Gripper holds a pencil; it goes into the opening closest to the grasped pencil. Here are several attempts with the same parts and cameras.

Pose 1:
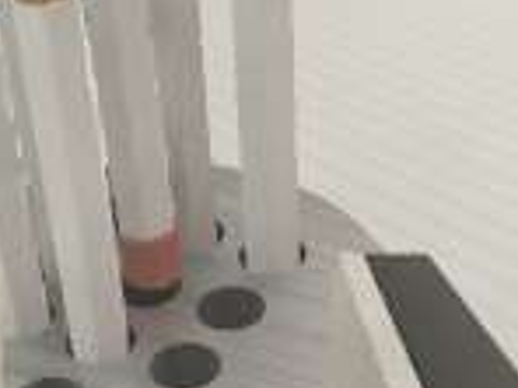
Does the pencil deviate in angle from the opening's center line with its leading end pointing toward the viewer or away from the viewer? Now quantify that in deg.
1° toward

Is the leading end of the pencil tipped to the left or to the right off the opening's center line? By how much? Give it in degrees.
1° right

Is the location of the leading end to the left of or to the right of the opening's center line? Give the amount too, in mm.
1.4 mm right
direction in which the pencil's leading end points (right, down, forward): [0.14, 0.73, 0.67]
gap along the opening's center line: 1.9 mm

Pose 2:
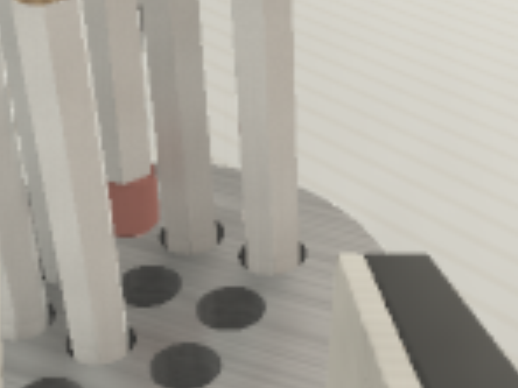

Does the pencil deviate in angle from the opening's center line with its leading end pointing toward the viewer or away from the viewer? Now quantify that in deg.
2° toward

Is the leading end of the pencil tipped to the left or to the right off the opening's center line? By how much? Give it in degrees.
2° left

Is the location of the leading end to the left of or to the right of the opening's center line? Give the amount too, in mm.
1.9 mm left
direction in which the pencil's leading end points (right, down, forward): [0.09, 0.74, 0.66]
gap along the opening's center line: 13.9 mm

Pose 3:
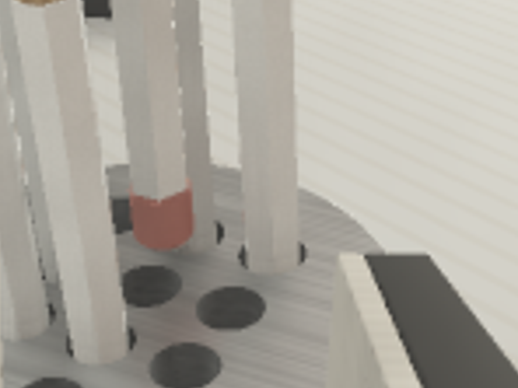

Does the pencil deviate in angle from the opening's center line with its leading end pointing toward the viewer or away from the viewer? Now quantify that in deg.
1° away

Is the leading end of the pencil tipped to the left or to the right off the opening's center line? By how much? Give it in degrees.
1° left

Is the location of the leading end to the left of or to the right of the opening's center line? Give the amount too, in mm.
3.9 mm right
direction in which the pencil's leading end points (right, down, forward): [0.11, 0.71, 0.70]
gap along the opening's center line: 8.8 mm

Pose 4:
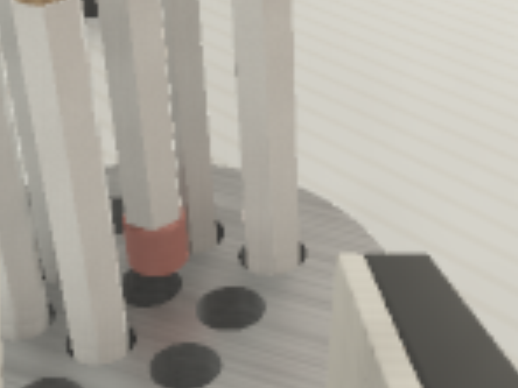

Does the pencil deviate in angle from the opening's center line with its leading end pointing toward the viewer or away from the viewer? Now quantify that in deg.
4° away

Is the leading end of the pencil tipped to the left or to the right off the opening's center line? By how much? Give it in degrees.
0°

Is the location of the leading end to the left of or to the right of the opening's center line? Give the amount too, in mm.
2.4 mm right
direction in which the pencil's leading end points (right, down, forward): [0.11, 0.67, 0.73]
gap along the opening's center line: 4.9 mm

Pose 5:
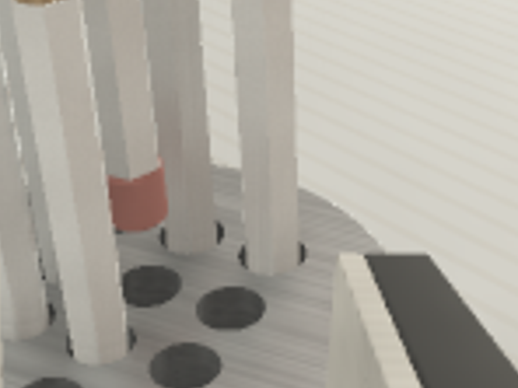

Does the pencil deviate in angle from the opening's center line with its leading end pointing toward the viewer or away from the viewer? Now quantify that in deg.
0°

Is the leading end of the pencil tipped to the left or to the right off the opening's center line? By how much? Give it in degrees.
0°

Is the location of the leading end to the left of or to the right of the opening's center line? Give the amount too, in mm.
0.3 mm left
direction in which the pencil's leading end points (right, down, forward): [0.12, 0.71, 0.69]
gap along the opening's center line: 15.1 mm

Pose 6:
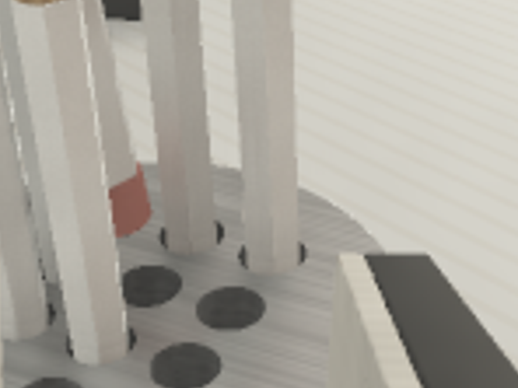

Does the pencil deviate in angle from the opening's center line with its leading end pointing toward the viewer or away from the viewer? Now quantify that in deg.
2° away

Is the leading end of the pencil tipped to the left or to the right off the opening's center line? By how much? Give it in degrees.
5° right

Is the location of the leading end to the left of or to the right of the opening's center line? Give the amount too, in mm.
3.0 mm left
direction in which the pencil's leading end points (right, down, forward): [0.20, 0.68, 0.70]
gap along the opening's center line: 12.4 mm

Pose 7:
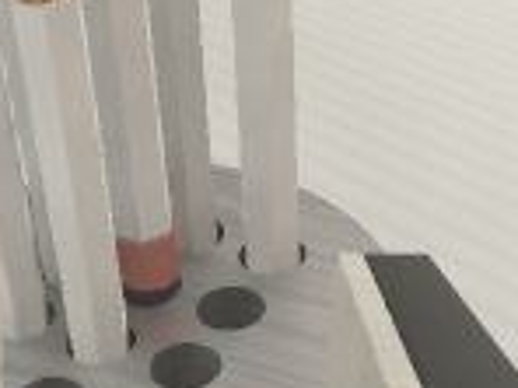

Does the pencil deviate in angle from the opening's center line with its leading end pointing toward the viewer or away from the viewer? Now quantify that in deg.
1° toward

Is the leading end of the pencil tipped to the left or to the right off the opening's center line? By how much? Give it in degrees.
0°

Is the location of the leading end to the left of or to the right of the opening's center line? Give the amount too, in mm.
0.5 mm right
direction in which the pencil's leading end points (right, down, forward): [0.12, 0.73, 0.67]
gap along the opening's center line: 3.0 mm

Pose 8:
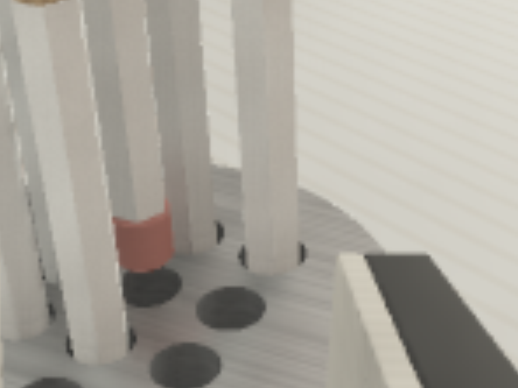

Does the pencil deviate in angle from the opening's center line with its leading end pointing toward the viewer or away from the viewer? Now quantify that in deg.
0°

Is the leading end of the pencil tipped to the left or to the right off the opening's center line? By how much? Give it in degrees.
0°

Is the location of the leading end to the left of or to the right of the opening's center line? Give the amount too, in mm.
0.0 mm
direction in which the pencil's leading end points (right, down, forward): [0.12, 0.72, 0.69]
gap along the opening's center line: 6.4 mm
